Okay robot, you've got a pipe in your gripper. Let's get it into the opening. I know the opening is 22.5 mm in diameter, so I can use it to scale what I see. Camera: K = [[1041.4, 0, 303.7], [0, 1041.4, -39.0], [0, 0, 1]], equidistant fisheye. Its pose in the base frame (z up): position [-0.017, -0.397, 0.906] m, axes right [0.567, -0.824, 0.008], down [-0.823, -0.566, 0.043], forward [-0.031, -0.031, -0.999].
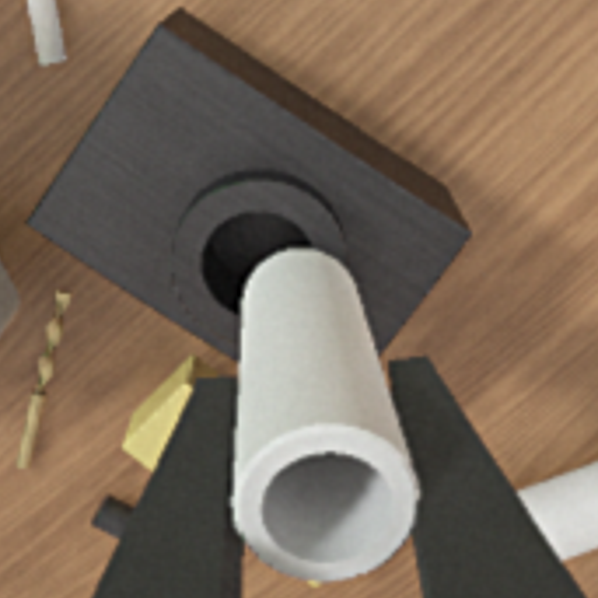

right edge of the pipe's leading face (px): [357, 305]
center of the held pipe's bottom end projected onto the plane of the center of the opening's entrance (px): [300, 299]
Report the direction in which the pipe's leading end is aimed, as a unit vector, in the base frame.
[-0.07, -0.01, -1.00]
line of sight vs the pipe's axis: 17.6°
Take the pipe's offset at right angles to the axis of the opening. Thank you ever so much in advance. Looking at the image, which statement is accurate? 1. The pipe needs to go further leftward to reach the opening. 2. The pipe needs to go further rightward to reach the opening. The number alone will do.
1
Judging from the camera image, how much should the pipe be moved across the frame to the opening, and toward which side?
8.5 mm toward the left
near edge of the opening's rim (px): [260, 211]
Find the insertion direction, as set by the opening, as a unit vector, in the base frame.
[0.00, 0.00, -1.00]
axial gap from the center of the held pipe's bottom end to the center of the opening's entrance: 2.0 mm
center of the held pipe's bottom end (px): [300, 303]
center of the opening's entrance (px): [258, 265]
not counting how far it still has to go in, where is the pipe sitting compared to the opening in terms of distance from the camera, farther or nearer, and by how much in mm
farther, 6.7 mm
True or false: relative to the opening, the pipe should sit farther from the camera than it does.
False
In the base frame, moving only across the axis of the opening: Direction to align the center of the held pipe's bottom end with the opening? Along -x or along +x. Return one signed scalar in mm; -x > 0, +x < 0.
-1.2
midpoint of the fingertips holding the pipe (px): [316, 399]
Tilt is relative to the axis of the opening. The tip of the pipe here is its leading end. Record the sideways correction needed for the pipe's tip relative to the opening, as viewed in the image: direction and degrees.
Right, 1.7°
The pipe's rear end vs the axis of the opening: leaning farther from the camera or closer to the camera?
closer
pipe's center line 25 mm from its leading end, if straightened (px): [301, 355]
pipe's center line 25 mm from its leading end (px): [306, 346]
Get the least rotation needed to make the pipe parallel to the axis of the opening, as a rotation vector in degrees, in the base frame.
[1, -4, 0]
